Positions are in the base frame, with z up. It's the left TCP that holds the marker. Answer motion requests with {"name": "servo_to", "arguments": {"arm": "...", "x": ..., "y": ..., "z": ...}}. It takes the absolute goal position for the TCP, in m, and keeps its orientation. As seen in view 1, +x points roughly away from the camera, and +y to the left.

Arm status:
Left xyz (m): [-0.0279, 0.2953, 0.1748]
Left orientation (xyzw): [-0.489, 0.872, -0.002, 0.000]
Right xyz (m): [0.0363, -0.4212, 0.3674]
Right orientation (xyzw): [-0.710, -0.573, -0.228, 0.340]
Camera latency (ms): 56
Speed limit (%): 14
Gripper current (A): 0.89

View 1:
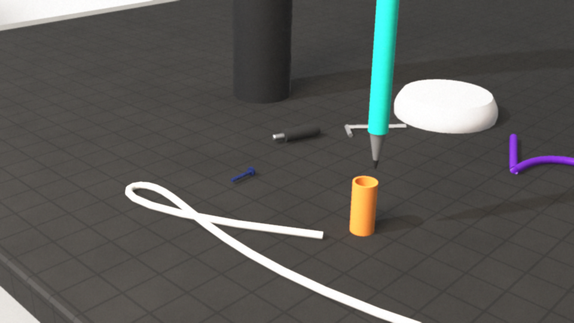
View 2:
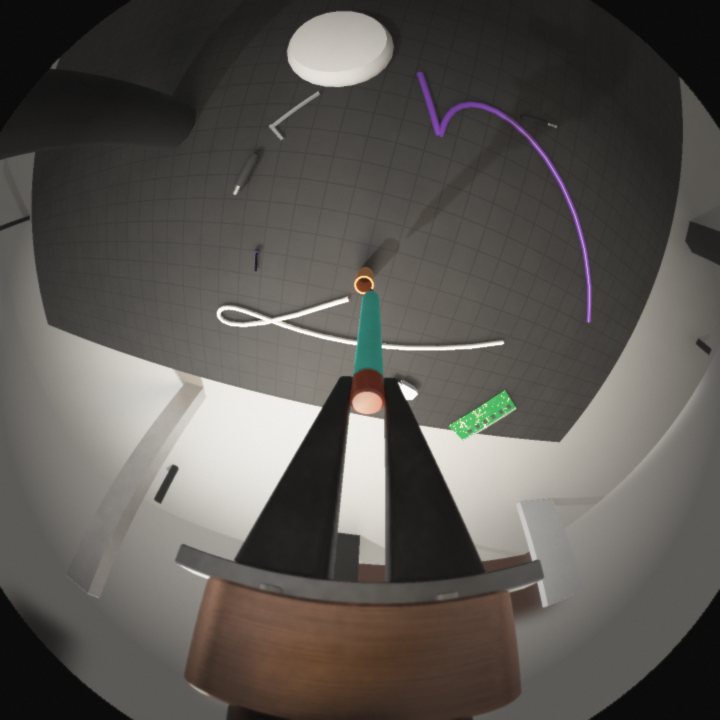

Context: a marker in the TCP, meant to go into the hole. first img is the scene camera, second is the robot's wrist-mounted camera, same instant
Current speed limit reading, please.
14%
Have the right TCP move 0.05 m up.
{"name": "servo_to", "arguments": {"arm": "right", "x": 0.0363, "y": -0.4212, "z": 0.4174}}
